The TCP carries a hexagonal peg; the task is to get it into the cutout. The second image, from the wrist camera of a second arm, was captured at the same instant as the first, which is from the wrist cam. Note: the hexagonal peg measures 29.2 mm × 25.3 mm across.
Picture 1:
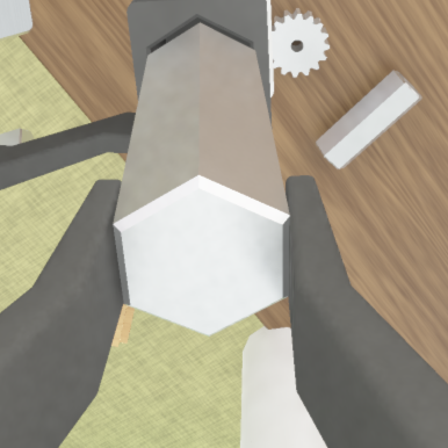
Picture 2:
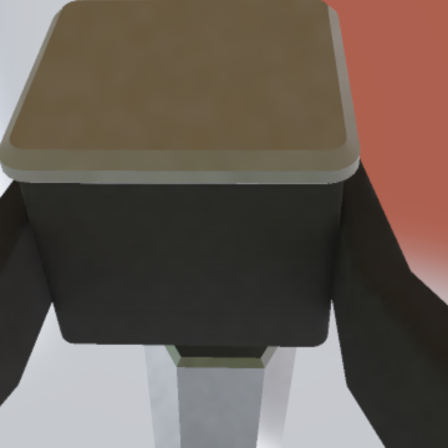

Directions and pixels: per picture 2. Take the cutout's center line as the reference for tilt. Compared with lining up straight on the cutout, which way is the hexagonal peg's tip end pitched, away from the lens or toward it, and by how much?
Toward the lens, 4°

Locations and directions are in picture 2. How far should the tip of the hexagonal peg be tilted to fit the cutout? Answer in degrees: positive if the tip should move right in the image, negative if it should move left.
-2°

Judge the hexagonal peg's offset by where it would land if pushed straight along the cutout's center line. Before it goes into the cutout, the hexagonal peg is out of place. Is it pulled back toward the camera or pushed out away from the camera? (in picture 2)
Pushed out

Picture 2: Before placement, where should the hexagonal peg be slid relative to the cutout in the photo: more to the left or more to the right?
It should be slid more to the left.
